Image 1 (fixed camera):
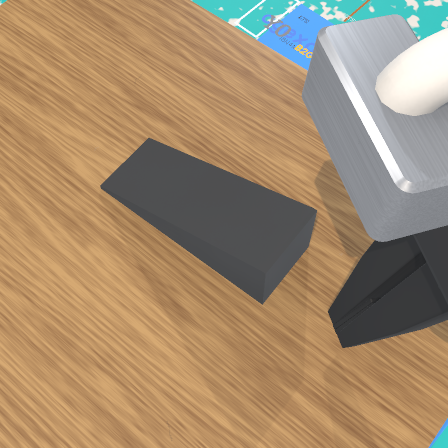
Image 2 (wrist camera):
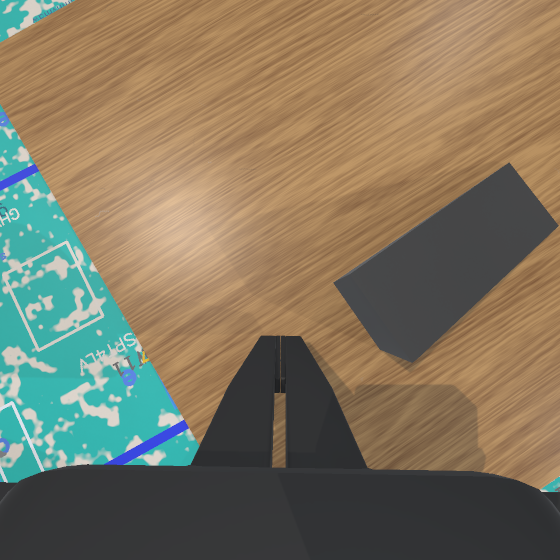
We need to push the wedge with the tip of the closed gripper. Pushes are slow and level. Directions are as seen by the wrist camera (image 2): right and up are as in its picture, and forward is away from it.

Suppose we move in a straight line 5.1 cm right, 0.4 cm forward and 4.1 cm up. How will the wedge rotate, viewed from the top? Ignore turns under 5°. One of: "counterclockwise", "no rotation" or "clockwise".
clockwise
